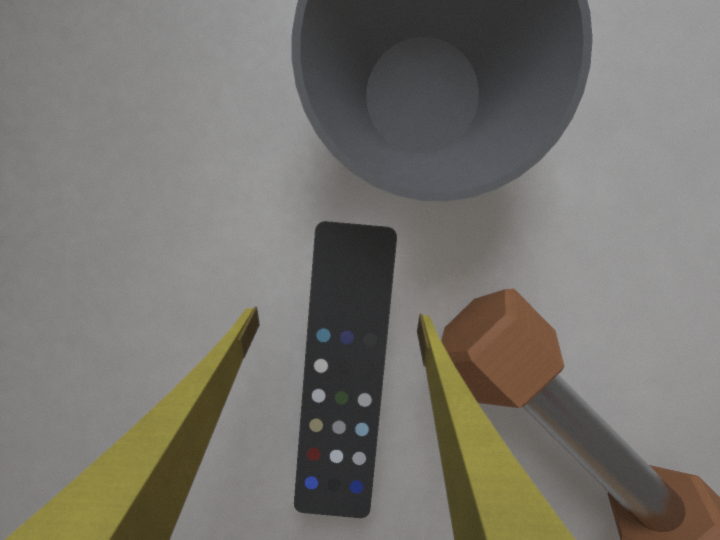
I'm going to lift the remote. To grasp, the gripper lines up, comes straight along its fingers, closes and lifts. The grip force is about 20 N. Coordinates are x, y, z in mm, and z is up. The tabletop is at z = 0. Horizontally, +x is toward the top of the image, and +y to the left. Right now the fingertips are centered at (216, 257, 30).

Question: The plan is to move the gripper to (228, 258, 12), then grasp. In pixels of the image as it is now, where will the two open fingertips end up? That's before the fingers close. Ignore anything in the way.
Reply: (268, 285) and (411, 291)

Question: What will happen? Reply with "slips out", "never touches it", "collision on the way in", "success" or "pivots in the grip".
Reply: success

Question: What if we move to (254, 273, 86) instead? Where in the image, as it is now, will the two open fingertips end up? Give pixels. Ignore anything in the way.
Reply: (138, 229) and (399, 240)
